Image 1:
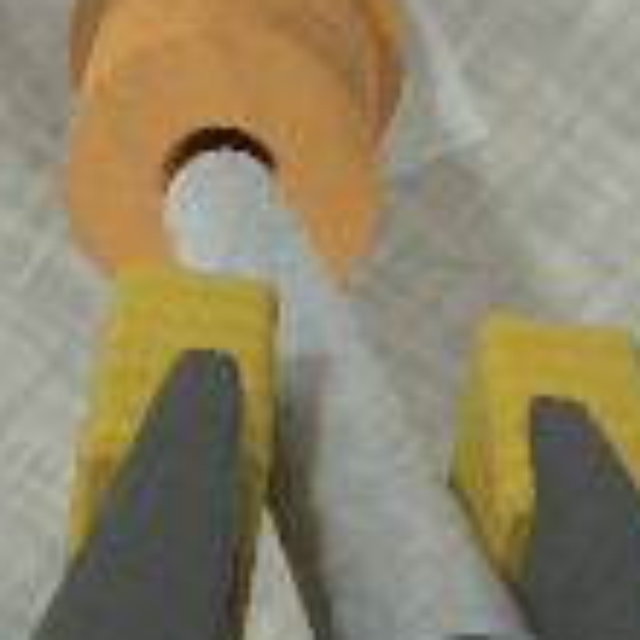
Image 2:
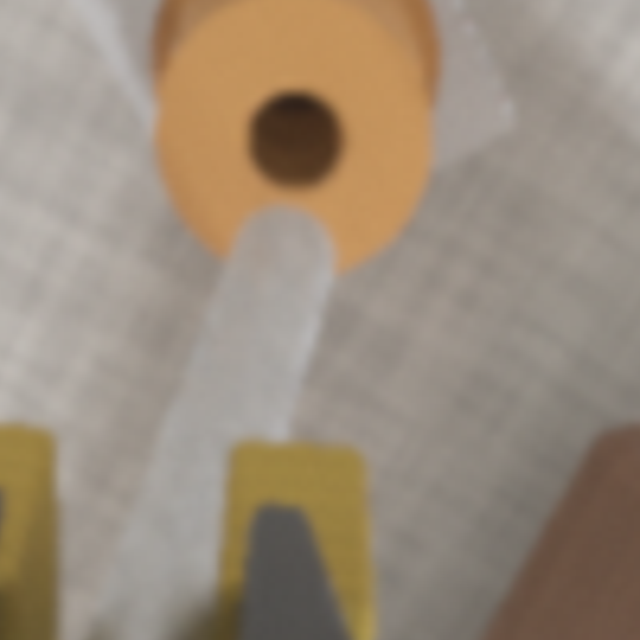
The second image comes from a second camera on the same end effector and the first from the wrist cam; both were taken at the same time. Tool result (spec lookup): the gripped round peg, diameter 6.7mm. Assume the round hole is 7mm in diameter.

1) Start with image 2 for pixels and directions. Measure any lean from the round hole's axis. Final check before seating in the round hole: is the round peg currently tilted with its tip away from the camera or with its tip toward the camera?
It is tilted with its tip 10° toward the camera.
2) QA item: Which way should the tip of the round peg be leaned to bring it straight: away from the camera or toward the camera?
The tip should be leaned 10° away from the camera.
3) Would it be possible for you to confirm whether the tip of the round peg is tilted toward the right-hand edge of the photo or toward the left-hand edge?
It is tilted toward the right-hand edge.
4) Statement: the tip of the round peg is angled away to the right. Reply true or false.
true
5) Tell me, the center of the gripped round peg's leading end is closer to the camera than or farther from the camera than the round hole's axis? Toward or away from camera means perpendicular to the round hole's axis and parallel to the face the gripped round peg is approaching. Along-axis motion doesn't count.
farther
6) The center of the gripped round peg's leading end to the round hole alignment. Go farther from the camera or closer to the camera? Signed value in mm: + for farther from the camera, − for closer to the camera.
-3.9
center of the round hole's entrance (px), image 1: (221, 182)
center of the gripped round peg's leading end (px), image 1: (223, 207)
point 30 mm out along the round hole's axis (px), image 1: (193, 402)
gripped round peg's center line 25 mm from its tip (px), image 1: (282, 335)
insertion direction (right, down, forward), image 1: [0.00, -0.44, 0.90]
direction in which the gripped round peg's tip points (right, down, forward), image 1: [-0.16, -0.29, 0.94]
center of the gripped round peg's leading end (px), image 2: (284, 254)
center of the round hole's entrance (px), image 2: (294, 141)
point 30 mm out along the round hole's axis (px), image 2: (290, 279)
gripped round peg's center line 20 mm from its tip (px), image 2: (232, 414)
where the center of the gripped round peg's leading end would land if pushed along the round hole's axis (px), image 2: (287, 196)
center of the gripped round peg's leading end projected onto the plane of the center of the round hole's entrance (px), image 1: (233, 124)
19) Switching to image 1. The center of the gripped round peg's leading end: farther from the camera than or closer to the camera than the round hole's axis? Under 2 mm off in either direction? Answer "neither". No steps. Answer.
closer
